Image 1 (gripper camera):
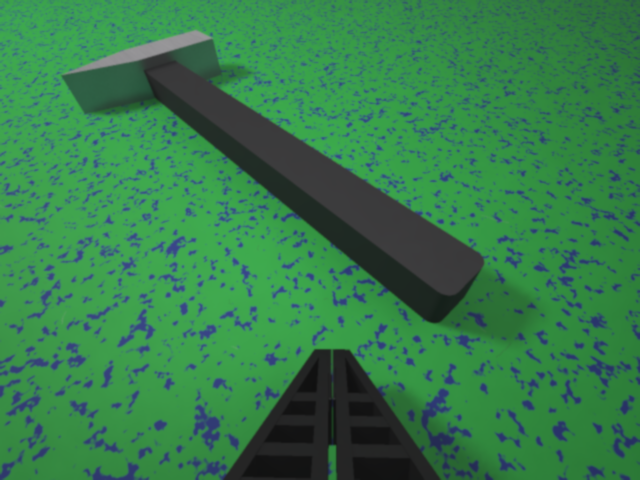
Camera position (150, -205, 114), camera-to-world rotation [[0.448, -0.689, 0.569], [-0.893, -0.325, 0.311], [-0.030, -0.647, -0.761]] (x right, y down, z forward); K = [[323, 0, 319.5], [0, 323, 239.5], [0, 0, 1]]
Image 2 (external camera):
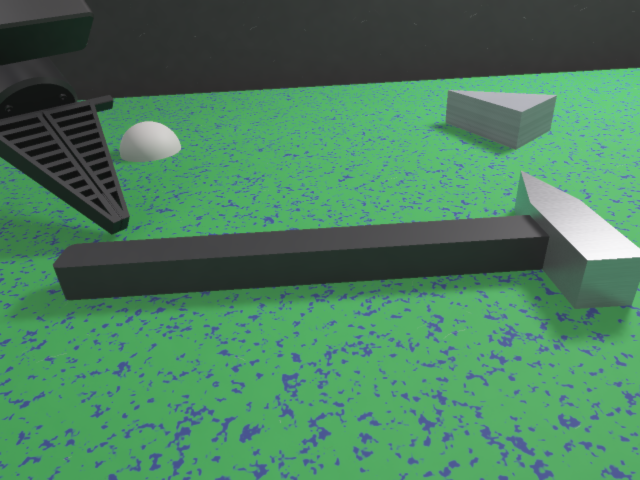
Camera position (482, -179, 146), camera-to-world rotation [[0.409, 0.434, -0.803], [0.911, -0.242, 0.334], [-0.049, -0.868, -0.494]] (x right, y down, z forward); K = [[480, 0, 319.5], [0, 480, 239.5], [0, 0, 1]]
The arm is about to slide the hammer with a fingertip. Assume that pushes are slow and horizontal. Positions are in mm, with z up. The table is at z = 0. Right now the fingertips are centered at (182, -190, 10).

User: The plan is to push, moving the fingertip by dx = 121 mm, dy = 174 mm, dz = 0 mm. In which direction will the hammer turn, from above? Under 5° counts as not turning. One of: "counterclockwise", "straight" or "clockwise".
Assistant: counterclockwise
